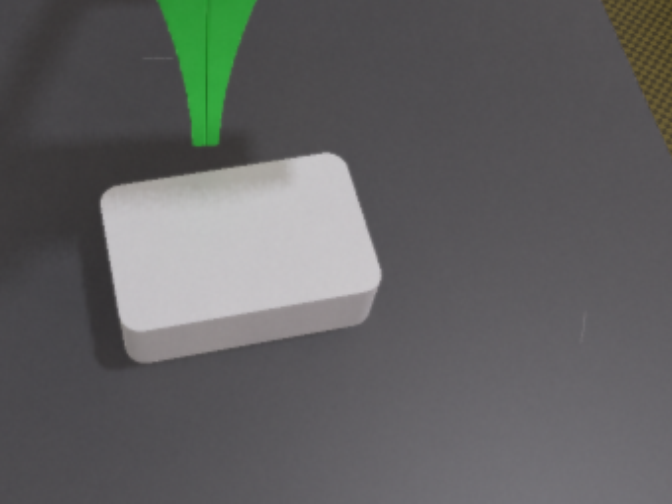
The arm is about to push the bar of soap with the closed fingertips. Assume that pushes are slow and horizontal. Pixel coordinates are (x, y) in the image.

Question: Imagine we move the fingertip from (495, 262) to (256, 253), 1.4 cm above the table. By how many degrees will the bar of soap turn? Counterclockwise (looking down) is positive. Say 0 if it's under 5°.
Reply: 0
